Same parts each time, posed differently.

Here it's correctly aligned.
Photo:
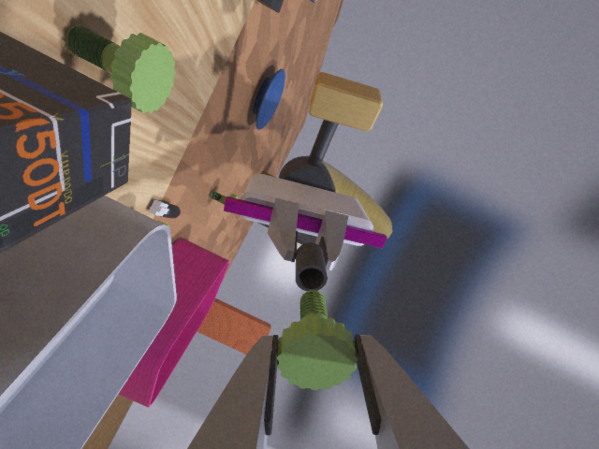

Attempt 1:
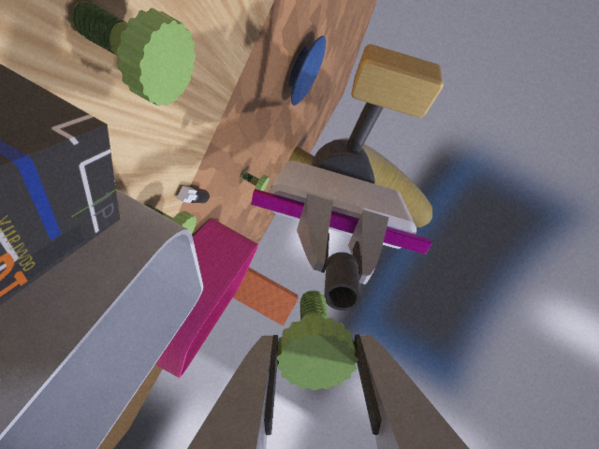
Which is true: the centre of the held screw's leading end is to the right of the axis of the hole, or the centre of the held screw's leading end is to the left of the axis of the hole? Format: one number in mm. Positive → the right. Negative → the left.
-13.5

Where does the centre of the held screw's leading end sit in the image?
[312, 299]

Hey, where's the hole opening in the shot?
[342, 297]

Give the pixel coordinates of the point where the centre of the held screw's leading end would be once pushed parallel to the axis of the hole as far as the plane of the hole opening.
[312, 298]

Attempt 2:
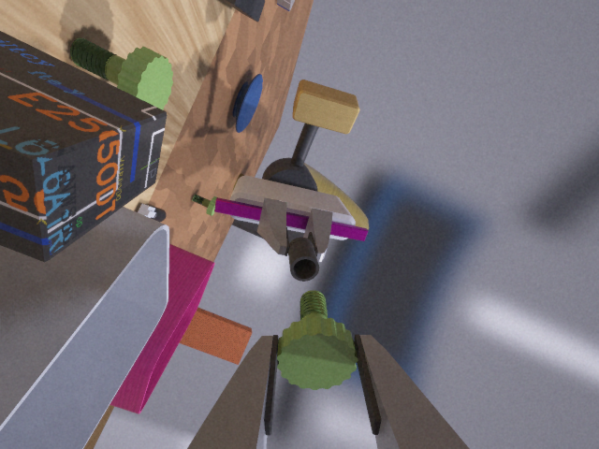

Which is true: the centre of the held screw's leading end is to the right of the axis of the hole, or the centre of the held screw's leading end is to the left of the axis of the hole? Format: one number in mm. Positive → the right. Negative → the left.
0.7

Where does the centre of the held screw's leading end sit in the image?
[312, 299]

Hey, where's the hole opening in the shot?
[304, 269]

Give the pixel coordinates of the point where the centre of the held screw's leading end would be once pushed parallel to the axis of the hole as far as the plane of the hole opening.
[305, 264]

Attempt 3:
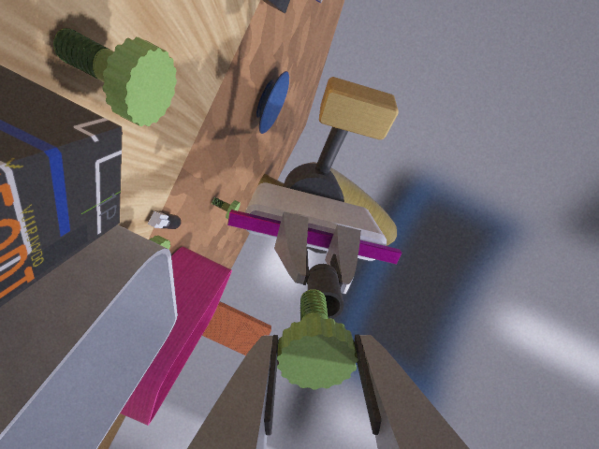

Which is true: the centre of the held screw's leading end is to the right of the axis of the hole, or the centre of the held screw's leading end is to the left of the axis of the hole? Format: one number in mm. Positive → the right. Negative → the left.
-5.8

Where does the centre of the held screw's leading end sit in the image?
[312, 298]

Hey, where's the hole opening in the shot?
[325, 306]

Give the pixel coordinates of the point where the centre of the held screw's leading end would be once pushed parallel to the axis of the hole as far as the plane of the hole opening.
[312, 298]

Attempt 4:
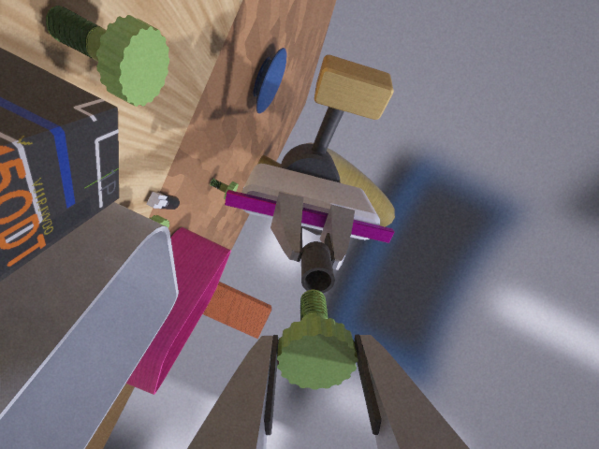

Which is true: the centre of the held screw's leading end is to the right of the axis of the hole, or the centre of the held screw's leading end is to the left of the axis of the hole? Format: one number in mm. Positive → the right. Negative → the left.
-3.2

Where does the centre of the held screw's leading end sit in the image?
[312, 299]

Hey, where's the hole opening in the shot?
[318, 281]

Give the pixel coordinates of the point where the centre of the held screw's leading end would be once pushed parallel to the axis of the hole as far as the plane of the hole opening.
[311, 283]

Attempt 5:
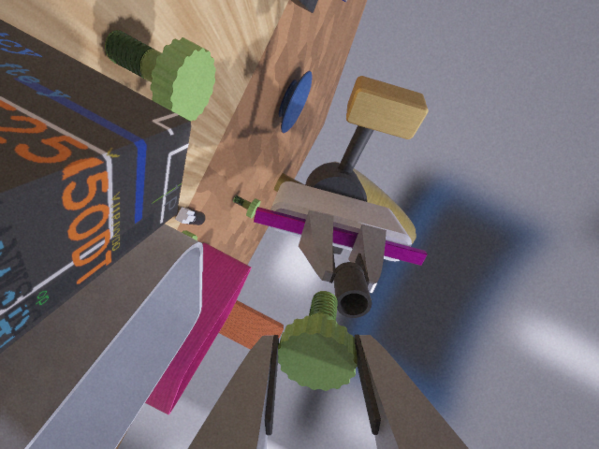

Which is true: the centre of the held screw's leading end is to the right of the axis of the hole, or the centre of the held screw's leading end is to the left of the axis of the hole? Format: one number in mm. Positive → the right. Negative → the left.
-13.3

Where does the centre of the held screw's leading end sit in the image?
[324, 300]

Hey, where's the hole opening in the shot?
[353, 304]

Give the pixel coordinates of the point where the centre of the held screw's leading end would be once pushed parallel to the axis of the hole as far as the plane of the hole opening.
[324, 297]

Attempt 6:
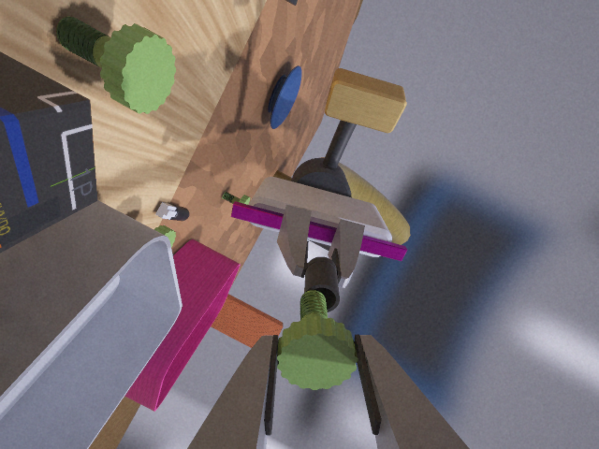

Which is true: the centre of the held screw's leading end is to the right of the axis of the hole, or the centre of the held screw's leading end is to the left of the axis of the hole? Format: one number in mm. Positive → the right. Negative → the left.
-4.2

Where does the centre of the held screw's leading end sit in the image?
[312, 299]

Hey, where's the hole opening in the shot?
[321, 299]

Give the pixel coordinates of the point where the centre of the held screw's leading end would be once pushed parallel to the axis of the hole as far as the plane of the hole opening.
[312, 299]

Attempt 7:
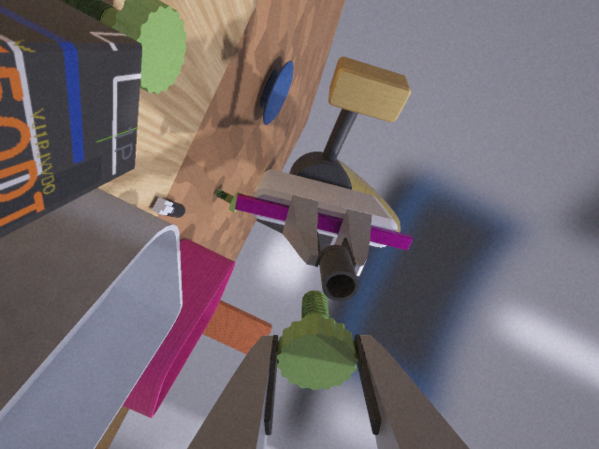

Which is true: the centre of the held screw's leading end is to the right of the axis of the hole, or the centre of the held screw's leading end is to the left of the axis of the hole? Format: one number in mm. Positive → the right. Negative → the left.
-12.8

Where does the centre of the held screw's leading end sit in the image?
[314, 299]

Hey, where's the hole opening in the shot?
[340, 286]

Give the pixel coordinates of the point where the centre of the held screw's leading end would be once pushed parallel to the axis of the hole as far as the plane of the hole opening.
[314, 299]
